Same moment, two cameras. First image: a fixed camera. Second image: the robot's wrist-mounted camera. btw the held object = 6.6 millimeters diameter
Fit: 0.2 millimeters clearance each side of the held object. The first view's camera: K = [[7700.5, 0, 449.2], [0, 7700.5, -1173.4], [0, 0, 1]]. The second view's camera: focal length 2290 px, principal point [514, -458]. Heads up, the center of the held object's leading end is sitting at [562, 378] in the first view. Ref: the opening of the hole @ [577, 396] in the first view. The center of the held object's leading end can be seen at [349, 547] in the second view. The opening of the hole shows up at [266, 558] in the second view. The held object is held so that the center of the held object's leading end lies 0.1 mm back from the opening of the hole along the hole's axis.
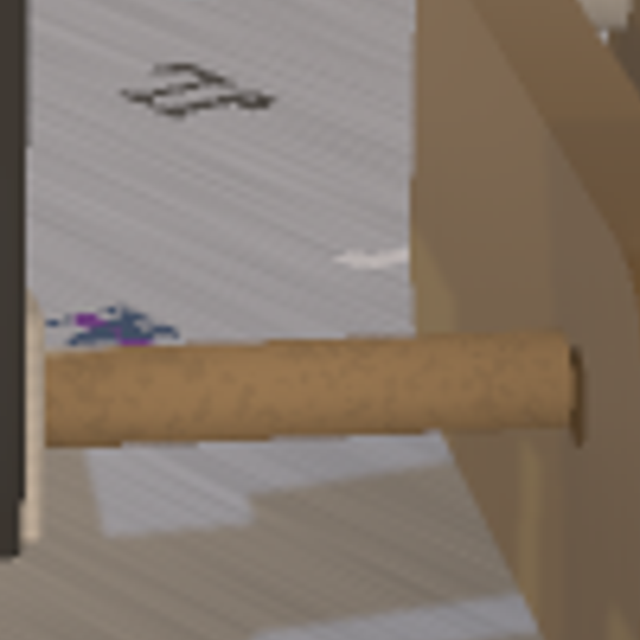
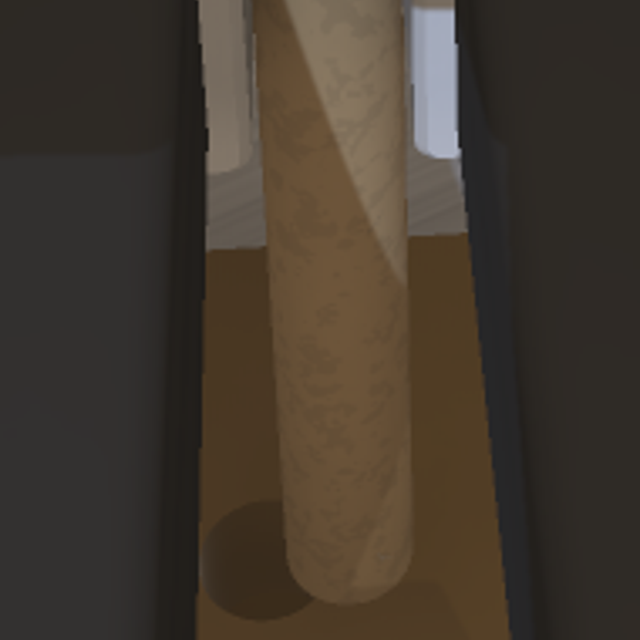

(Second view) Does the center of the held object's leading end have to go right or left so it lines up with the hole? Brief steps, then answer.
Tip at [349, 547], hole at [266, 558]
Gap along the axis ≈ 0.1 mm
Pushed straight in, it lands at [349, 548]
Its miss has a component of 83.6 px right
Scale that way ≈ 19.45 px/mm
Offset = 83.6 / 19.45 = 4.3 mm
Answer: Left
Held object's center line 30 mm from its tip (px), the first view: [124, 396]
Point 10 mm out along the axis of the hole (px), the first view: [430, 402]
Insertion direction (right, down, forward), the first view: [0.98, -0.01, 0.17]
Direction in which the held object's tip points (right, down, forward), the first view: [0.98, -0.01, 0.17]
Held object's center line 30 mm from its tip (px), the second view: [332, 126]
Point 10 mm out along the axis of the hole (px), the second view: [257, 431]
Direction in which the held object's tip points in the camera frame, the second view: [-0.01, 0.86, 0.51]
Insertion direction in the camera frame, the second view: [-0.01, 0.86, 0.51]
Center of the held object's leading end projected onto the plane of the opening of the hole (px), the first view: [565, 378]

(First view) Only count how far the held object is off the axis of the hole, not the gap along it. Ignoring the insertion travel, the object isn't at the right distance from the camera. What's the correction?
Bring it closer to the camera.
